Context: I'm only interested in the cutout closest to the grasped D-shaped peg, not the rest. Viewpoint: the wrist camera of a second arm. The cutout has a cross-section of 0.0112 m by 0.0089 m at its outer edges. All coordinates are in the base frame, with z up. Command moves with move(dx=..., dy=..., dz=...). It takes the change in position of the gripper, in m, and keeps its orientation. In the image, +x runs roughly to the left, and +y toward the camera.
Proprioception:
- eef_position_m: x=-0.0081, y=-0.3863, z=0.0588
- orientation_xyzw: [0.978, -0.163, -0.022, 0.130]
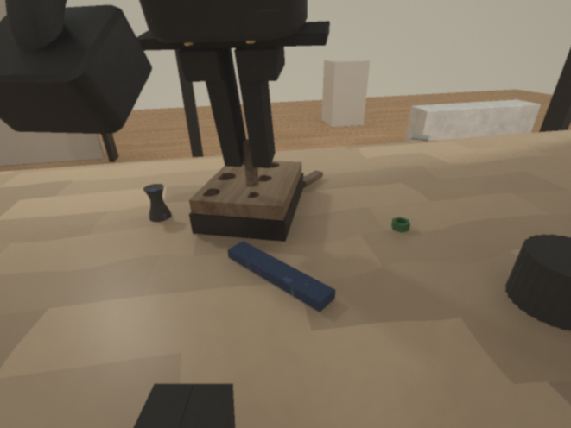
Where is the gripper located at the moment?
x=-0.0081, y=-0.3863, z=0.0588

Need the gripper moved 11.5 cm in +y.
move(dx=0.0000, dy=0.1150, dz=0.0000)

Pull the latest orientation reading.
[0.978, -0.163, -0.022, 0.130]
